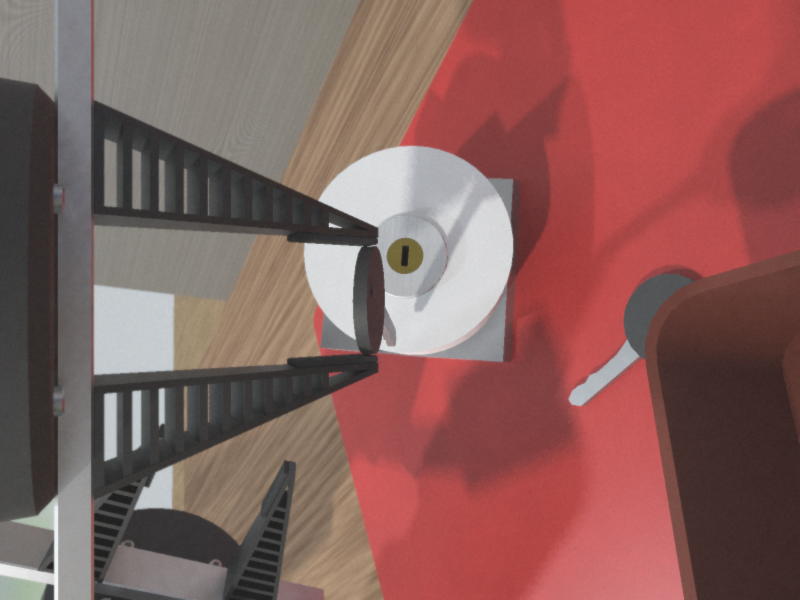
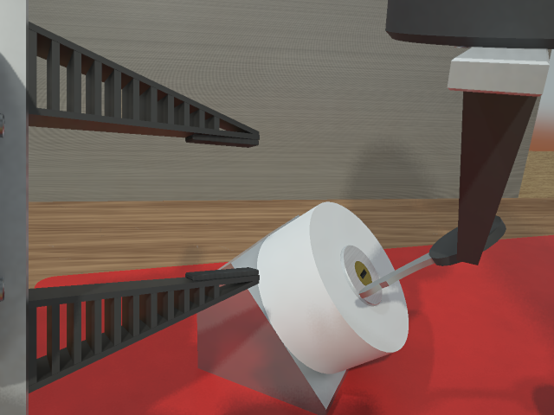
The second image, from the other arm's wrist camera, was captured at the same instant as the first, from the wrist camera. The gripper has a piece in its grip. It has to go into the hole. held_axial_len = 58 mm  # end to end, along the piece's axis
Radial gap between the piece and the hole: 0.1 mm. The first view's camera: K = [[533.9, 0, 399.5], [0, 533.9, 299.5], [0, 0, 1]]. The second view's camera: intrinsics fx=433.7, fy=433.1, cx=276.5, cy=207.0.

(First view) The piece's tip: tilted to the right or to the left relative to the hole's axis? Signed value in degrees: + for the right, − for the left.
-1
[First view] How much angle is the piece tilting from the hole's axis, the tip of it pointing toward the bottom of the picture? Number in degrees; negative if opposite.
11
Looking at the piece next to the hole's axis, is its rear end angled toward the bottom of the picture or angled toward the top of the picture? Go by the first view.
up
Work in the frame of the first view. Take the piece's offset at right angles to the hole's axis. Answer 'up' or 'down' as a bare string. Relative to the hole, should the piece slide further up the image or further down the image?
up
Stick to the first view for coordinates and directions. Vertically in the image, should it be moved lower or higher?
Higher
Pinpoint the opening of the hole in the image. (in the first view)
[405, 255]
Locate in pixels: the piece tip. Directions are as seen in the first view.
[392, 341]
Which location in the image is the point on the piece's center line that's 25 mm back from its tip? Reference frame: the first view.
[381, 321]
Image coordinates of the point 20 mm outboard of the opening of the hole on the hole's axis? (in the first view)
[396, 243]
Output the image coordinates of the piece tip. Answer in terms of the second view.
[360, 295]
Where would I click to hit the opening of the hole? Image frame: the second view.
[363, 273]
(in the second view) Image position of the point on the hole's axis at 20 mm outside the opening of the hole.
[400, 256]
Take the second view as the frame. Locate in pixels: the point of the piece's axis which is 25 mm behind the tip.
[417, 265]
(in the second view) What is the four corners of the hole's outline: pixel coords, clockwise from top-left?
[364, 268], [366, 273], [362, 279], [359, 274]
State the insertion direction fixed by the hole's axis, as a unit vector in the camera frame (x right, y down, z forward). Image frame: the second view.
[-0.72, 0.48, 0.51]
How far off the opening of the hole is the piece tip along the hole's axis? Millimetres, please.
9 mm
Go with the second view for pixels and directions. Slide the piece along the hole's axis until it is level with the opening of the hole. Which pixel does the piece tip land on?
[342, 303]
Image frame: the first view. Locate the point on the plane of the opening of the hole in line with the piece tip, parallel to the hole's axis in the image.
[396, 342]
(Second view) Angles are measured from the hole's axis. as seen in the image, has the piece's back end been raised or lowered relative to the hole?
it's been raised.
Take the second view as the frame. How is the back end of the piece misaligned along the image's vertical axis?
Tilted up
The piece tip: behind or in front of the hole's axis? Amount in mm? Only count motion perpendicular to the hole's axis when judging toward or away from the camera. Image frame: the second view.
30 mm in front
